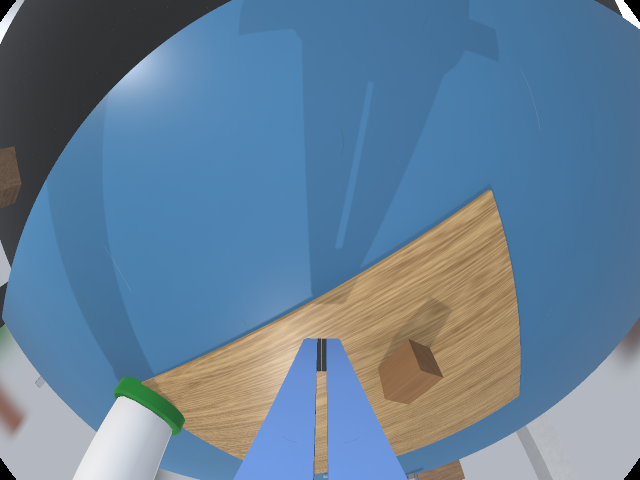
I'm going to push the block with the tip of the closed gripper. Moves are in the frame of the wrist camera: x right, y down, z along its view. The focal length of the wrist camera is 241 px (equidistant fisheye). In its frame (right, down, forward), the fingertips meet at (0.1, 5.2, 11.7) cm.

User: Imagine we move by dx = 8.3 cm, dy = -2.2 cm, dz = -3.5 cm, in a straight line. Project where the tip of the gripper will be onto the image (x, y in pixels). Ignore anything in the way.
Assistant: (505, 307)

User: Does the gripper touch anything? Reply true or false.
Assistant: false

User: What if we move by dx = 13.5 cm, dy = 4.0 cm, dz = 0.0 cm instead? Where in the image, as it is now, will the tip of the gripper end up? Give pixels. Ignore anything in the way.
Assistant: (509, 368)

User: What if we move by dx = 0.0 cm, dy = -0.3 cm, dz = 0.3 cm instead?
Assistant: (321, 333)

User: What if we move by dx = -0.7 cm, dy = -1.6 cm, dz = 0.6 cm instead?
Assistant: (308, 308)

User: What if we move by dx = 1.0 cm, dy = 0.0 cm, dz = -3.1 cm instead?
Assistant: (347, 370)
